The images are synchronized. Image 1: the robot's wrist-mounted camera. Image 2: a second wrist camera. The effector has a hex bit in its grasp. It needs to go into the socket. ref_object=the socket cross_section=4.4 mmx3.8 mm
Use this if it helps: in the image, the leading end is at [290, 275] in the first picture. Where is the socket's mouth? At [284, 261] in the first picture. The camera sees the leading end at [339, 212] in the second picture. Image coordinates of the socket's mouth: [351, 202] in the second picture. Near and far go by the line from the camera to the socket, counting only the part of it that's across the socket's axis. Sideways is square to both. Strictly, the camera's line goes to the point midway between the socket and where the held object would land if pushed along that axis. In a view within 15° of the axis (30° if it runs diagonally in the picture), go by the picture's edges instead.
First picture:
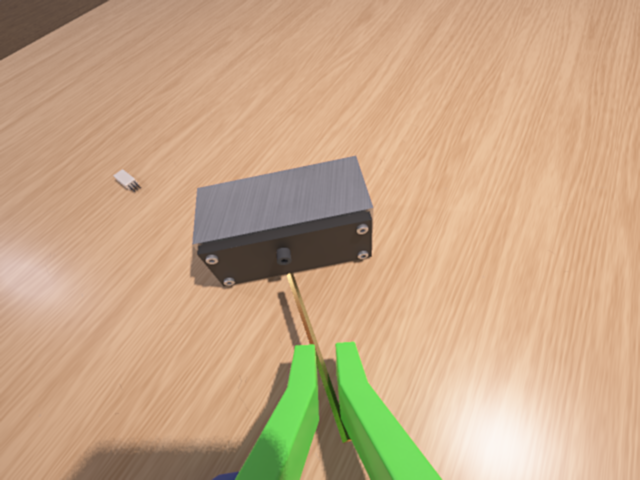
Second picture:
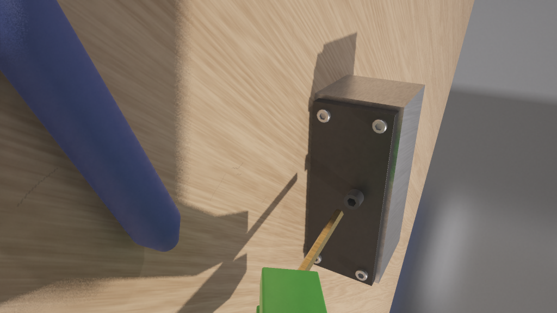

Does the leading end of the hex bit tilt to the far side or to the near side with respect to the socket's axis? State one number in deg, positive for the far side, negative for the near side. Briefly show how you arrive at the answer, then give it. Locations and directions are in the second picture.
Leading end at [339, 212]
30 mm back along its center line: [309, 261]
If it were straight, that would be at [309, 250]
The difference has a component of 9.2 px to the far side
At about 1.87 px/mm, that's 9.2 / 1.87 = 4.9 mm
Its back end leans asin(4.9 / 30) = 9° that way, so its leading end points to the near side
So: -9
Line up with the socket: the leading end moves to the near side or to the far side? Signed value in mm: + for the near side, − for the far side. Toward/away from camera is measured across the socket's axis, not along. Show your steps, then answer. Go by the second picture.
The second picture: leading end at [339, 212], socket at [351, 202]
The first picture: leading end at [290, 275], socket at [284, 261]
Let g be the gap along the axis, d the offset away from the second picture's camera, and s the offset to the right in the second picture
s ≈ -1.5 mm
In the second picture it looks 6.6 mm out along the axis: 0.58 g + 0.81 d + 0.01 s = 6.6
In the first picture it looks 7.4 mm out along the axis: 0.84 g + 0.16 d - 0.51 s = 7.4
Solving: g = 7.3 mm, d = 2.9 mm
So: +2.9
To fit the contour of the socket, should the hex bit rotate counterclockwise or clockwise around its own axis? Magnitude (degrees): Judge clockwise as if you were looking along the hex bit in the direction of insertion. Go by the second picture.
Hard to tell from this view: probably between 13° clockwise and 18° counterclockwise. A closer look or another angle would help.
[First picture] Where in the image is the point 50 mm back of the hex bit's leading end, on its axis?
[322, 370]
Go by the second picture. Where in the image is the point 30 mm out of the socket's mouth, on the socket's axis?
[323, 238]
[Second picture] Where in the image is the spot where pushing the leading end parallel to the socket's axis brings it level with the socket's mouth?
[345, 204]
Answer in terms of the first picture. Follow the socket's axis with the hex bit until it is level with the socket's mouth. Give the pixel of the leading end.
[288, 263]
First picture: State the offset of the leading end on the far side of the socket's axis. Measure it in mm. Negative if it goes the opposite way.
+2.3
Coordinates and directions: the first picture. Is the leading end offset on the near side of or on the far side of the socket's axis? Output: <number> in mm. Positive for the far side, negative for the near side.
+2.3
